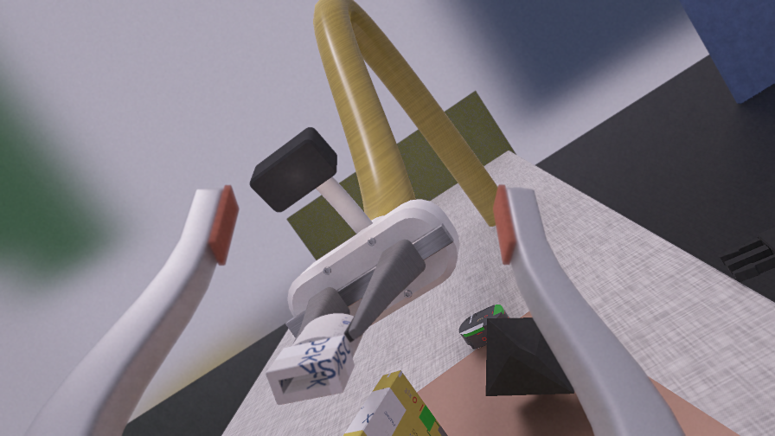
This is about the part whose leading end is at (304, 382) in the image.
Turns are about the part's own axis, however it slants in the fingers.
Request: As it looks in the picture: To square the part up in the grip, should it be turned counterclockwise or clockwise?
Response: Counterclockwise

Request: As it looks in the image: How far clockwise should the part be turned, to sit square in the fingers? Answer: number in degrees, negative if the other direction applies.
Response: -18
